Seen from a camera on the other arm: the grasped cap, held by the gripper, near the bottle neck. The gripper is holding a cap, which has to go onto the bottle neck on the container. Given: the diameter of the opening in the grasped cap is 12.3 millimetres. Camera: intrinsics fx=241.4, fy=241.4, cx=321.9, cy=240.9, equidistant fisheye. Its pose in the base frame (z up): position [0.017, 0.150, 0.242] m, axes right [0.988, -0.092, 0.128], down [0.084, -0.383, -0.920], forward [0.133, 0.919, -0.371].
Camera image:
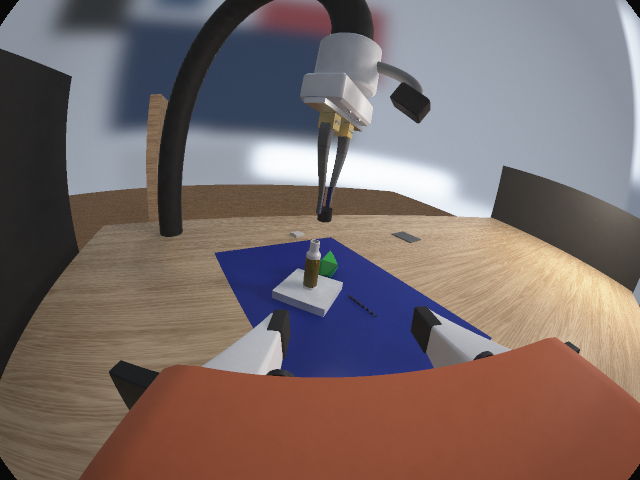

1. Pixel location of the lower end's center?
(324, 219)
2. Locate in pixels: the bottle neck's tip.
(315, 241)
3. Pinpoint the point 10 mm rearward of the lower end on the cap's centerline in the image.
(325, 211)
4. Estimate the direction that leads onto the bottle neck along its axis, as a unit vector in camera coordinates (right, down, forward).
[-0.13, 0.92, 0.37]
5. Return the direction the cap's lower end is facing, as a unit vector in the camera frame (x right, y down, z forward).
[-0.08, 0.88, 0.47]
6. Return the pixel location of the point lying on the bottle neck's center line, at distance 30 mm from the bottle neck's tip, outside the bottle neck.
(318, 217)
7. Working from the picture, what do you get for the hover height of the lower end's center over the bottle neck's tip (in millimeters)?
28.7 mm
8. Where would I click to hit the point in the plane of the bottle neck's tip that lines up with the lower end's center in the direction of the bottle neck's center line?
(321, 242)
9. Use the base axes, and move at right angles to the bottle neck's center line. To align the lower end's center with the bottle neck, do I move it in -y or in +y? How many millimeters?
Can't tell exactly from this view: probably between 8.0 mm -y and 5.0 mm +y. A closer look or another angle would help.
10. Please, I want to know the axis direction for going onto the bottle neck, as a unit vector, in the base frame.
[0.00, 0.00, -1.00]
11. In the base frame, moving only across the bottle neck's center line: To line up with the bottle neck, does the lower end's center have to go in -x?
yes
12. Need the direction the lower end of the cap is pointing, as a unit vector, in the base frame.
[0.06, 0.11, -0.99]
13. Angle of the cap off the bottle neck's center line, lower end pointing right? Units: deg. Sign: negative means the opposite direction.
+3
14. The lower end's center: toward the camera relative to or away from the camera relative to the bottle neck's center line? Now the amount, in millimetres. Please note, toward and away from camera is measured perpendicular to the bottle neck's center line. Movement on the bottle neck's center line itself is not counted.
Unclear from this view: probably between 3.0 mm toward and 11.0 mm away. A closer look or another angle would help.
